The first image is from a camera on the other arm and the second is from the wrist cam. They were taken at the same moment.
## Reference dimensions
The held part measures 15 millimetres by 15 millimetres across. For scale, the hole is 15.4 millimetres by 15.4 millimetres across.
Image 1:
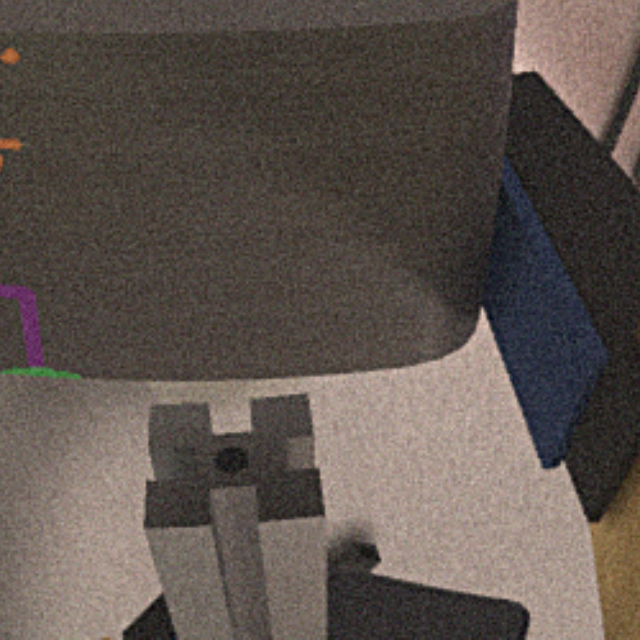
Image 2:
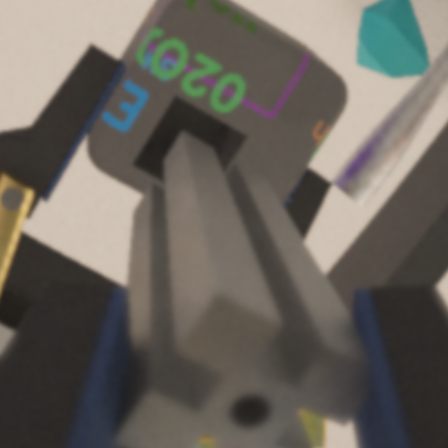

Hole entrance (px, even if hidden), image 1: (233, 290)
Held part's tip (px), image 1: (231, 459)
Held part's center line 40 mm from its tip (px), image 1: (256, 624)
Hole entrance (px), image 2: (189, 150)
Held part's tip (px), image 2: (199, 195)
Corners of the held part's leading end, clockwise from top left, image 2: (182, 130), (265, 178), (215, 256), (132, 211)
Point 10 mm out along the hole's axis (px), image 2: (194, 170)
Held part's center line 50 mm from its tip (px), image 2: (231, 335)
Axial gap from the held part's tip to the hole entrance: 21.1 mm
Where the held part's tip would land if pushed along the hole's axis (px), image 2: (189, 150)
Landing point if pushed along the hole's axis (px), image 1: (233, 290)
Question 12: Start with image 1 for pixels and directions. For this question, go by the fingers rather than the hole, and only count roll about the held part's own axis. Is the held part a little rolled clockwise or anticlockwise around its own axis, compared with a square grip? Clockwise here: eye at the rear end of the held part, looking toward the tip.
Clockwise
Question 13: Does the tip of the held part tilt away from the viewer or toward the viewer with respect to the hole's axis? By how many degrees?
Toward, 6°
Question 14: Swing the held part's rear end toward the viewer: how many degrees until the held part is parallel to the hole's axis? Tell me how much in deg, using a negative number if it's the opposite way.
6
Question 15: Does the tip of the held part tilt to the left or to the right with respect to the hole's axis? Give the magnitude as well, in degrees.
Left, 5°
